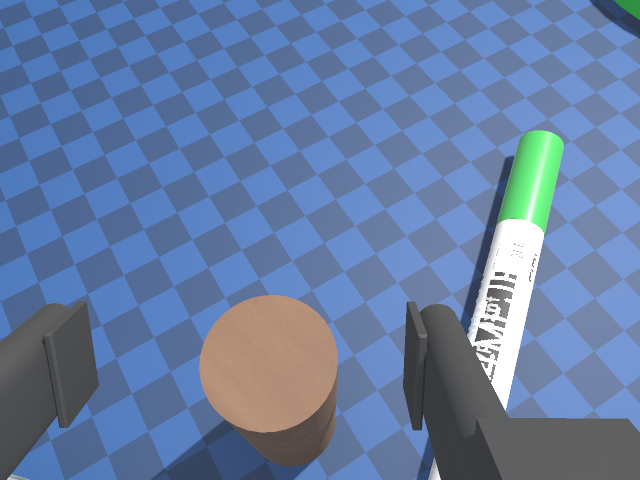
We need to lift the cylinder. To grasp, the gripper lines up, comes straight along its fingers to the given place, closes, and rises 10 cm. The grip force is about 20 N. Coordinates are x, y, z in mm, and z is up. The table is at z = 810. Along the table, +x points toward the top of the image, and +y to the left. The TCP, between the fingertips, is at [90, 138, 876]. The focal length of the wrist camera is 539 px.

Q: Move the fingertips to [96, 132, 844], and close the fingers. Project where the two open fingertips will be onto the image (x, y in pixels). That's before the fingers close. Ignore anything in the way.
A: [166, 356] and [408, 357]

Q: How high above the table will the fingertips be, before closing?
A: 34 mm

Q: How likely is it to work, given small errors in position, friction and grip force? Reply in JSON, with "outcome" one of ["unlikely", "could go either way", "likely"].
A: {"outcome": "likely"}

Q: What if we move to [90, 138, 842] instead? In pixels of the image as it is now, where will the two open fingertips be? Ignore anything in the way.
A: [145, 382] and [388, 383]

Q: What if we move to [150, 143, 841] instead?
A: [158, 191] and [361, 190]

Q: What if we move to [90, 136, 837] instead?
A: [155, 386] and [391, 387]

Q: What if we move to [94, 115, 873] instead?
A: [206, 327] and [505, 327]

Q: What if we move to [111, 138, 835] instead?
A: [163, 314] and [381, 315]
